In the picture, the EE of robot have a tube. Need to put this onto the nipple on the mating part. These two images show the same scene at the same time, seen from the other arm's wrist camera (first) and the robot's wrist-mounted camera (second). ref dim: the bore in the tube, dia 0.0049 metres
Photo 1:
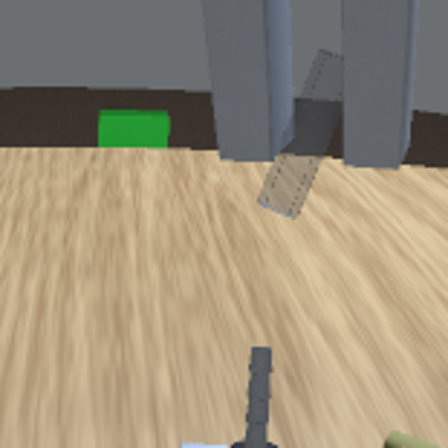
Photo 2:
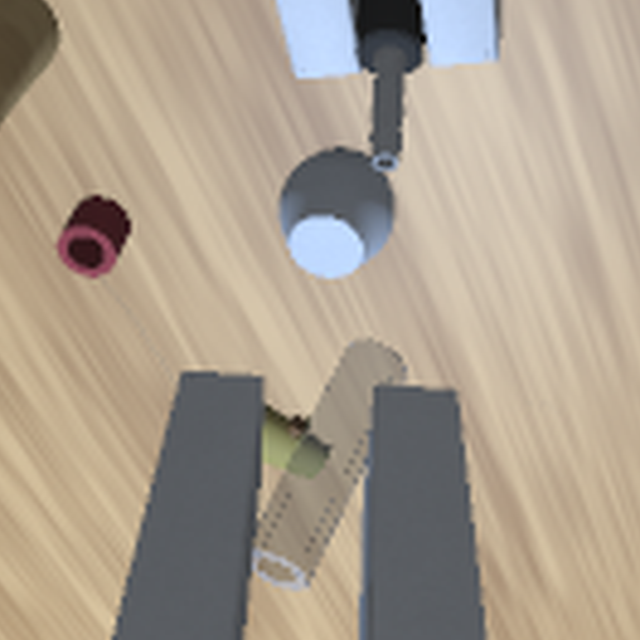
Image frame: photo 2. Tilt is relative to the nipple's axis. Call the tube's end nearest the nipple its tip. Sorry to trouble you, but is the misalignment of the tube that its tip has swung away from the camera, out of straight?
Yes
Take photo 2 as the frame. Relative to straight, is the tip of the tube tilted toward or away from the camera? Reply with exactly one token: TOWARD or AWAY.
AWAY
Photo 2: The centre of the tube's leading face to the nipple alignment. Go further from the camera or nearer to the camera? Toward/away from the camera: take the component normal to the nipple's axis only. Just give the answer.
nearer
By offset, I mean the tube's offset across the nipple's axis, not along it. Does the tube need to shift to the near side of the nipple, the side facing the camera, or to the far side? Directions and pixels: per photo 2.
near
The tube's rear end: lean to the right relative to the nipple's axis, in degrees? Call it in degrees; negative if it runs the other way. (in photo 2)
-20
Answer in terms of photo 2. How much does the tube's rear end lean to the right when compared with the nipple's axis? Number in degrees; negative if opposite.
-20
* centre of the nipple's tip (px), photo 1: (261, 347)
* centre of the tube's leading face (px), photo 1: (276, 209)
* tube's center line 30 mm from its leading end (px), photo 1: (339, 59)
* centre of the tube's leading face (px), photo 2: (377, 360)
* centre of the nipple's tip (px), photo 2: (385, 163)
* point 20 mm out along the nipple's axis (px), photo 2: (379, 295)
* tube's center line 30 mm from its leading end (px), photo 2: (276, 566)
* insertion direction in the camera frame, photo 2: [0.05, -0.88, 0.48]
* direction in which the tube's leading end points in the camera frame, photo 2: [0.39, -0.77, 0.51]
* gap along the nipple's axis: 24.8 mm
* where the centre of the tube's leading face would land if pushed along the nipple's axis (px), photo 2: (385, 195)
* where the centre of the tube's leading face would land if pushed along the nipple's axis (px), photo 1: (268, 342)
